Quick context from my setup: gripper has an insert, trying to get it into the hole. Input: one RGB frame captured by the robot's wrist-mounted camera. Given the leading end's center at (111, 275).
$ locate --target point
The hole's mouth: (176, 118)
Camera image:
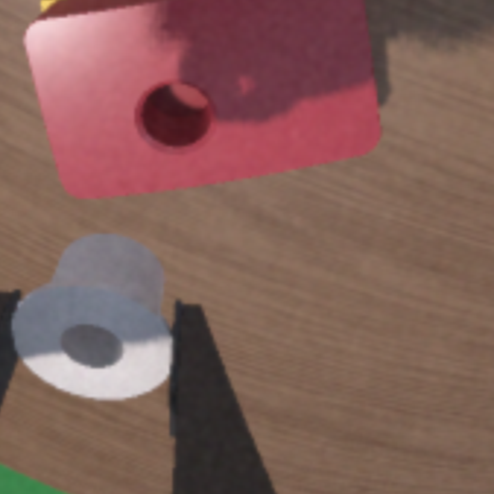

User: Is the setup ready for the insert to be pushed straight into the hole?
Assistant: No. Move the insert 9.7 mm right and 5.9 mm to the near side. Then push it straight in.
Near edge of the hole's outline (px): (181, 86)
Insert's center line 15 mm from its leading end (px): (100, 316)
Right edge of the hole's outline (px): (211, 123)
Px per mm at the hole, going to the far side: 2.7
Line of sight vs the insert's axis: 38°
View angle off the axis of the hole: 24°
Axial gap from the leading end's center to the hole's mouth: 81.6 mm
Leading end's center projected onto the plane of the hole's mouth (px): (144, 129)
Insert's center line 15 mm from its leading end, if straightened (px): (102, 316)
